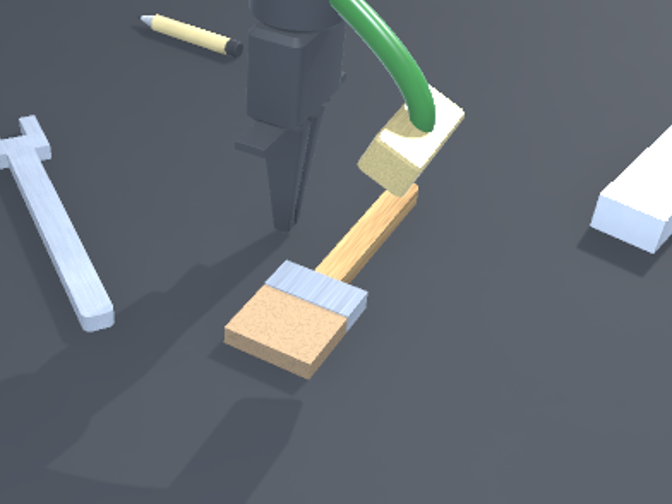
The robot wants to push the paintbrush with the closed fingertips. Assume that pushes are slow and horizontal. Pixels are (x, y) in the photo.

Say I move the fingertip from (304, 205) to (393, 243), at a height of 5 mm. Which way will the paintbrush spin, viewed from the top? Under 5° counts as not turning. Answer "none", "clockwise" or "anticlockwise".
clockwise
